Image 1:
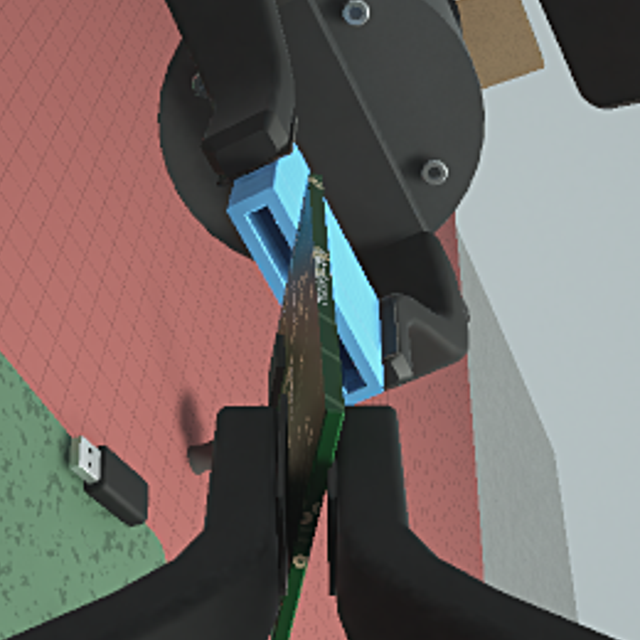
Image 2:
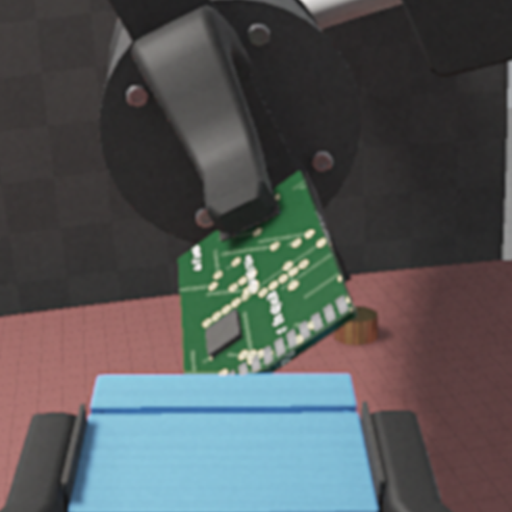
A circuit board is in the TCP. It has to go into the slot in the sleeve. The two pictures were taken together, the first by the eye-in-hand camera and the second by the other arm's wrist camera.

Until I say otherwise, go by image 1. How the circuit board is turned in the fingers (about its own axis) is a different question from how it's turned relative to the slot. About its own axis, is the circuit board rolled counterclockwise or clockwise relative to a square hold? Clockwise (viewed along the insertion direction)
clockwise
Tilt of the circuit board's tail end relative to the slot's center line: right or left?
right
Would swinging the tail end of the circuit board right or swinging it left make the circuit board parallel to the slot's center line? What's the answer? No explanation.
left
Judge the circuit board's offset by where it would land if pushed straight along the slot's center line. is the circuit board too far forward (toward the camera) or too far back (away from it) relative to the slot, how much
too far forward, 6 mm
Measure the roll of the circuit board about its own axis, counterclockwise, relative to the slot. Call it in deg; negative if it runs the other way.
-37
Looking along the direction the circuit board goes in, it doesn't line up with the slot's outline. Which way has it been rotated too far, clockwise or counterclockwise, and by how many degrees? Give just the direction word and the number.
clockwise 37
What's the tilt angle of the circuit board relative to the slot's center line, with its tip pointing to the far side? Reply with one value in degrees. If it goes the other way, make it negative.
-2
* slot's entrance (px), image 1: (307, 303)
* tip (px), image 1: (294, 275)
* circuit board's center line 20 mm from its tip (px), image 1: (297, 361)
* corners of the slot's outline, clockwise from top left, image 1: (246, 215), (266, 206), (365, 385), (346, 393)
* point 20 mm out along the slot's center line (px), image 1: (302, 382)
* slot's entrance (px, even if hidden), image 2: (224, 396)
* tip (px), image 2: (270, 370)
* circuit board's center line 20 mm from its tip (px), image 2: (255, 296)
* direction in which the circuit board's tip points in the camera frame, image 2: [0.07, 0.55, -0.83]
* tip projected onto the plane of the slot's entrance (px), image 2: (271, 388)
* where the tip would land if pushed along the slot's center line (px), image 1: (295, 260)
